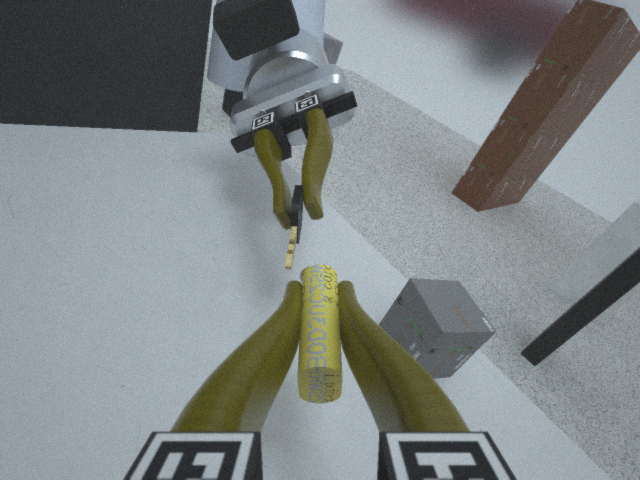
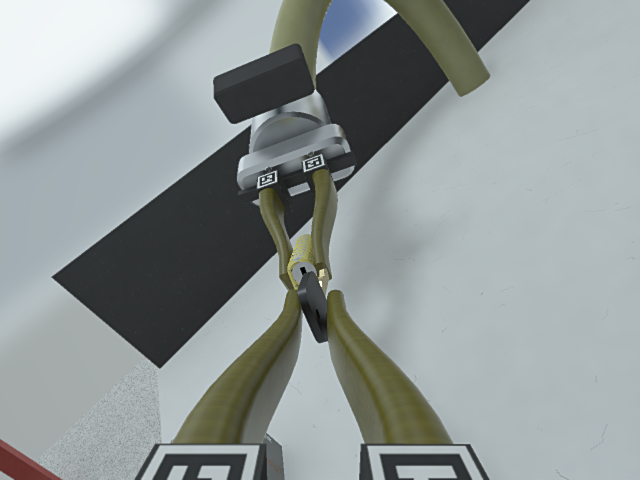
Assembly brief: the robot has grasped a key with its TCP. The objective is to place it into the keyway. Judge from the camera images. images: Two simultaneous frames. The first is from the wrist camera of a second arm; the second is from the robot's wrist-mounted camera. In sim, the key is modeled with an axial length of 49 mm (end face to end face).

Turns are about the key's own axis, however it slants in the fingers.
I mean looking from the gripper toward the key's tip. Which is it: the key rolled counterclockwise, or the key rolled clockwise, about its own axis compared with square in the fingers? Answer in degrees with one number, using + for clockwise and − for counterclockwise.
-22
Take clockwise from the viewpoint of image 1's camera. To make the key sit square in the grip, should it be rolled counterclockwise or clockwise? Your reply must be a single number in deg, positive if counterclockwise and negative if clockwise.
+22
